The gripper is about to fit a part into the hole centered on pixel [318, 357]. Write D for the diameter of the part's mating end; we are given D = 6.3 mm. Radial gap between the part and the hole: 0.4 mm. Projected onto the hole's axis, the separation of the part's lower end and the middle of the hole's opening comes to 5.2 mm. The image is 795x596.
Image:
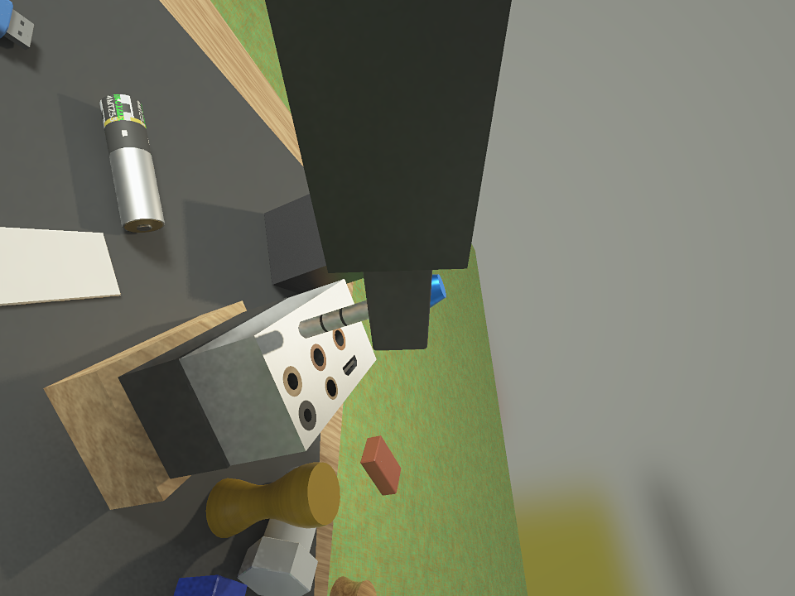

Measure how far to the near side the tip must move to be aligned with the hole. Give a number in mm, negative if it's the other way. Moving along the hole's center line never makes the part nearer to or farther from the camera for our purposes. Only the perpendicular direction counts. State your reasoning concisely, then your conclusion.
Tip at (301, 330), hole at (318, 357)
Gap along the axis ≈ 5.2 mm
Pushed straight in, it lands at (289, 334)
Its miss has a component of 21.6 px to the near side
Scale that way ≈ 1.51 px/mm
Offset = 21.6 / 1.51 = 14.3 mm
So: -14.3

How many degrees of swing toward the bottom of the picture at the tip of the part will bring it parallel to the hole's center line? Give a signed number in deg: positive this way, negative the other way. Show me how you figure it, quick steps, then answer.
Tip at (301, 330)
50 mm back along its center line: (436, 287)
If it were straight, that would be at (433, 290)
The difference has a component of 2.4 px toward the top of the picture
At about 3.15 px/mm, that's 2.4 / 3.15 = 0.8 mm
Its rear end leans asin(0.8 / 50) = 1° that way, so its tip points toward the bottom of the picture
So: -1

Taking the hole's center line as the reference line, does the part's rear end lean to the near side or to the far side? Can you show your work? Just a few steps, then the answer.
If it were straight, the part would be seen about 57° from end-on
It's seen about 62° from end-on
Its rear end leans 62 - 57 = 5° to the far side, so its tip points to the near side
So: Far side

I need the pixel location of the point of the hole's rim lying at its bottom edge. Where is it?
(321, 366)

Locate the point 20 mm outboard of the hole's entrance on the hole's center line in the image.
(364, 344)

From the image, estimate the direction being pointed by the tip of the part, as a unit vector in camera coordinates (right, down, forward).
[-0.92, 0.29, 0.26]

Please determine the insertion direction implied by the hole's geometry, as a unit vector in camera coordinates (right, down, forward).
[-0.90, 0.28, 0.34]
